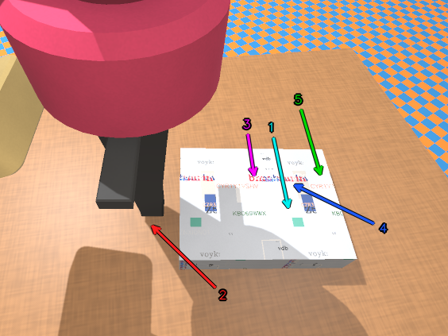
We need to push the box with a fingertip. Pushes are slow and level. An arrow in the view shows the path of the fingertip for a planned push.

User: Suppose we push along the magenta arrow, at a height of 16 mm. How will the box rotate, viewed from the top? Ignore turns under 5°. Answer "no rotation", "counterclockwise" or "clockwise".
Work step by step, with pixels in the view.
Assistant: The push goes from (247, 134) to (254, 174).
In the view, it goes mostly down.
The center of mass is at (256, 204).
The push's line passes through the center of mass.
Pushing down, through the center of mass, slides it with almost no turn.
Answer: no rotation
